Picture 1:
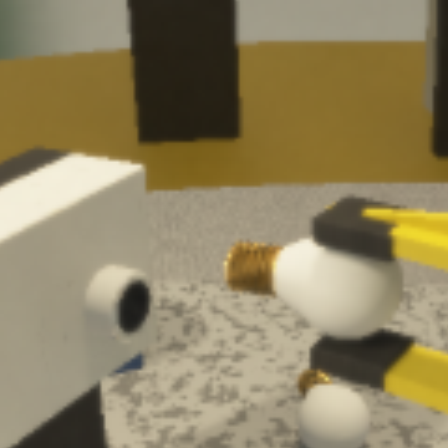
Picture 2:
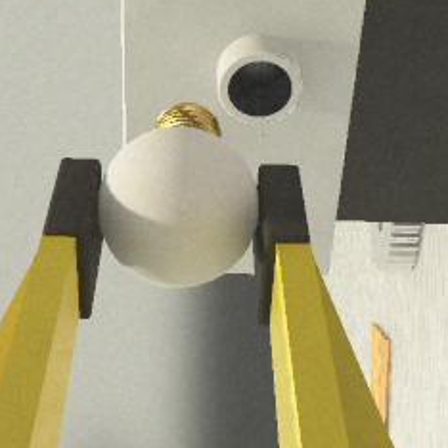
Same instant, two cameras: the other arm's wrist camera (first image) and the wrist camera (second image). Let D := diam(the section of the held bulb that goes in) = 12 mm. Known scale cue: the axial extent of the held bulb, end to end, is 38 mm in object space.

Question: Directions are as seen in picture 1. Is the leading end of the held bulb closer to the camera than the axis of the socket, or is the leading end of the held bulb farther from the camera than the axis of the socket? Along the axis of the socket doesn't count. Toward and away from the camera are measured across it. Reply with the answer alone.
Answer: closer
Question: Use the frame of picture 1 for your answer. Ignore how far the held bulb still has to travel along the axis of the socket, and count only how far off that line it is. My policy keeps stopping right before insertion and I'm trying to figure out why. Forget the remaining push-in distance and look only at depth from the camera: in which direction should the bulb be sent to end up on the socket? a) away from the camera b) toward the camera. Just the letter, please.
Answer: a
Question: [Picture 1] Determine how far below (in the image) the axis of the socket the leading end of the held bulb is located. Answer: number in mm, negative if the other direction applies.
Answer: -15
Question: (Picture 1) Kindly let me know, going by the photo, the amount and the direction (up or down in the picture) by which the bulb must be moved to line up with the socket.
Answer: Down, 15 mm
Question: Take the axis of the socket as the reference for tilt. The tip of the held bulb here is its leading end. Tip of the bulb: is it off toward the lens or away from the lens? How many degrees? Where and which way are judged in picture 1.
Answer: Toward the lens, 5°
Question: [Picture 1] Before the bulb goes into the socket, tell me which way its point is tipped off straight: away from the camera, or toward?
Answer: Toward
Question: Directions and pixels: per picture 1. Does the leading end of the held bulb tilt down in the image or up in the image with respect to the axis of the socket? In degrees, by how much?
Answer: down, 5°
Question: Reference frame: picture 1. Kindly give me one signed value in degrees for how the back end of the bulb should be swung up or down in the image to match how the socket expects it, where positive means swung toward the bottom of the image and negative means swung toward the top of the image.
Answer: +5°
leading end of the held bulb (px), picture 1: [235, 265]
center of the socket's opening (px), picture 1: [134, 307]
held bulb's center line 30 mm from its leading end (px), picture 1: [363, 285]
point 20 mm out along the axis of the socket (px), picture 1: [203, 326]
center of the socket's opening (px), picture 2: [259, 89]
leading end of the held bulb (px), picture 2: [187, 131]
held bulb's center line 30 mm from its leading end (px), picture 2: [176, 218]
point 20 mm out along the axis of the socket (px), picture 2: [265, 142]
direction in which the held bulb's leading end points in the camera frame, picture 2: [0.06, -0.39, 0.92]
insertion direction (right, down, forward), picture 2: [0.03, -0.50, 0.87]
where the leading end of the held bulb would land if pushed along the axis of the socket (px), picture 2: [190, 63]
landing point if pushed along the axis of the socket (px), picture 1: [143, 244]
